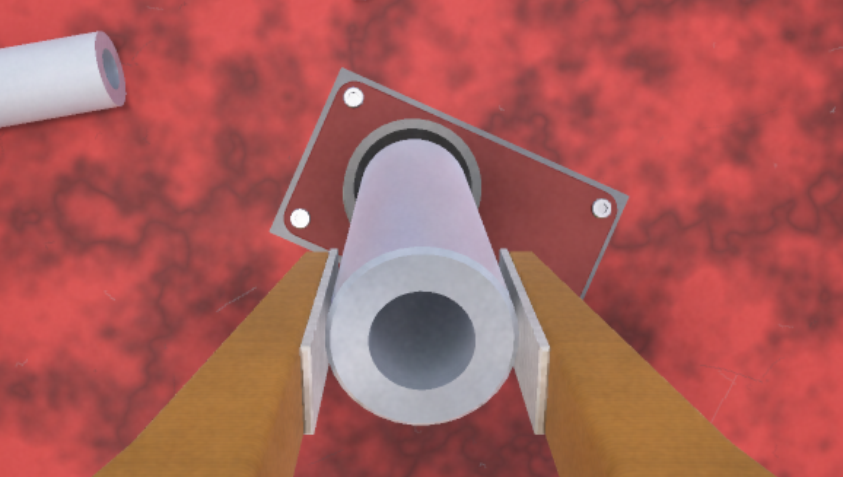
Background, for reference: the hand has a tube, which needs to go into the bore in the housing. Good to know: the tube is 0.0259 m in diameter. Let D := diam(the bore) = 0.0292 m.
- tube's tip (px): [413, 192]
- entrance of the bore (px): [412, 187]
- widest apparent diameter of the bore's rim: 118 px
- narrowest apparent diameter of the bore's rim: 117 px
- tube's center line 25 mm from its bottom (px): [415, 219]
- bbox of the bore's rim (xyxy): [353, 128, 471, 246]
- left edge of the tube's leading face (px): [360, 192]
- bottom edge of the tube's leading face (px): [413, 243]
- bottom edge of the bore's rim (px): [412, 246]
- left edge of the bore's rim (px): [353, 187]
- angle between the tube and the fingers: 0.0°
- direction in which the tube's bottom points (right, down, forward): [0.00, -0.30, 0.96]
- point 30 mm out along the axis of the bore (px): [416, 180]
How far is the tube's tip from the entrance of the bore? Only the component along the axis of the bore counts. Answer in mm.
Unclear from nearly end-on: probably 0 to 18 mm. A look from the side would help.
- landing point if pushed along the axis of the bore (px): [413, 193]
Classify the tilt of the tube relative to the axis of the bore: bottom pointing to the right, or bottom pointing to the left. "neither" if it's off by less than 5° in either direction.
neither
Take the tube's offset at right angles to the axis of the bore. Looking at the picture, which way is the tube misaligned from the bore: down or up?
Down
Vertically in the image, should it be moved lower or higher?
Higher
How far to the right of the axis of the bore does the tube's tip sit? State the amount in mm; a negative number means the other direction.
0.1
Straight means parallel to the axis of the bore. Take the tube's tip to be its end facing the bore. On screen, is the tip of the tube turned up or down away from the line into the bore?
up
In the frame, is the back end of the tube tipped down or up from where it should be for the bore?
down
